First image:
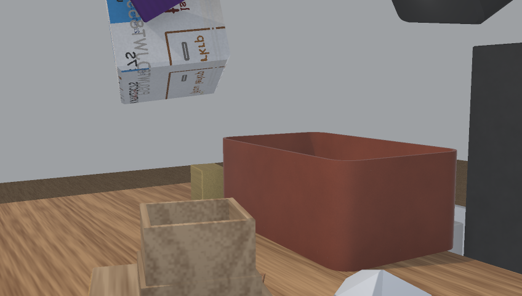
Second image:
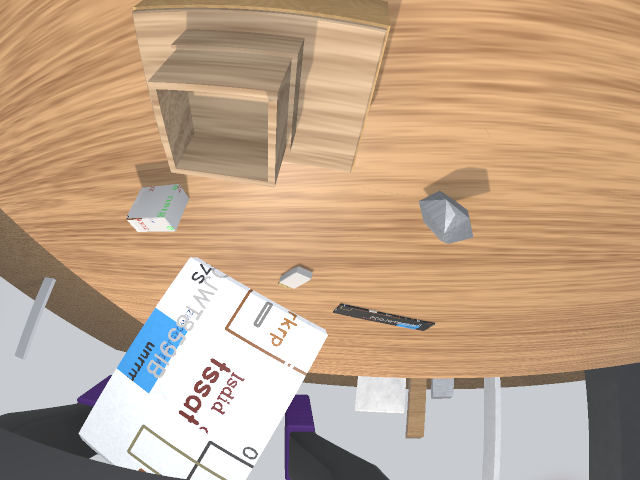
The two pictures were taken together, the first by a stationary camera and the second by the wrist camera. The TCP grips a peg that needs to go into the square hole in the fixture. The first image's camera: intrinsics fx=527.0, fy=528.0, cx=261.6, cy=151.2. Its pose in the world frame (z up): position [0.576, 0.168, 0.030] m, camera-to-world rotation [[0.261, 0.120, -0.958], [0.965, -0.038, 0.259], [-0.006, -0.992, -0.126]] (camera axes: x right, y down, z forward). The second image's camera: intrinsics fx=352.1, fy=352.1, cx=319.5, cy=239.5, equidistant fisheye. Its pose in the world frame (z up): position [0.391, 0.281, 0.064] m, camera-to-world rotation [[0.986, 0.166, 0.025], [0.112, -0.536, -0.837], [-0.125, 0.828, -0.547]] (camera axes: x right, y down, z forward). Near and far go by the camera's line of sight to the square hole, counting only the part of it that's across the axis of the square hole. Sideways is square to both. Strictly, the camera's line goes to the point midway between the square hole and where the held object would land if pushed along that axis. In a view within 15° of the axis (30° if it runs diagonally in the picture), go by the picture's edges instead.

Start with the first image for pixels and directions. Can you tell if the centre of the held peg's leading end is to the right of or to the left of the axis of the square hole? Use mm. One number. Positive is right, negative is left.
-7.0

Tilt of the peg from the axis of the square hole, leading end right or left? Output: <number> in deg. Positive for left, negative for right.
-8

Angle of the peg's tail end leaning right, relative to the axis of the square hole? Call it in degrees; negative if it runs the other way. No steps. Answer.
-8

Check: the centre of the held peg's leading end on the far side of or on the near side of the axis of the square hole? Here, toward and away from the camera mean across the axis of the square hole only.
Near side

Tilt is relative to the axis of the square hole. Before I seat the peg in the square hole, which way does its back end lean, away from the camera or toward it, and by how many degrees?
Away from the camera, by 19 degrees.

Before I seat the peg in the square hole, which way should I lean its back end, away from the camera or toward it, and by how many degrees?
Toward the camera, by 19 degrees.
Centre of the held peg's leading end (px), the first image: (172, 83)
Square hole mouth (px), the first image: (193, 211)
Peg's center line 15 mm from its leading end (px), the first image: (166, 45)
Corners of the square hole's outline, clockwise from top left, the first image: (145, 204), (228, 199), (247, 218), (150, 225)
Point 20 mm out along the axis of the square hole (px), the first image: (192, 165)
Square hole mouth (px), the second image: (214, 137)
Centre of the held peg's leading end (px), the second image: (262, 311)
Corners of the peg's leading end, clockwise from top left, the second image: (197, 257), (325, 329), (313, 351), (221, 299)
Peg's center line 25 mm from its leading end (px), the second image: (216, 388)
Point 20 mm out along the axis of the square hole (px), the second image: (195, 178)
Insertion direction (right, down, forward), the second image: [0.13, -0.83, 0.55]
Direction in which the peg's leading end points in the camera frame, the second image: [0.46, -0.77, 0.43]
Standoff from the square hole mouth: 55.2 mm
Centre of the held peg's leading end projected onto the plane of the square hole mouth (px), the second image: (295, 169)
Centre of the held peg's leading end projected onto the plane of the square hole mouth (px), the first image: (176, 230)
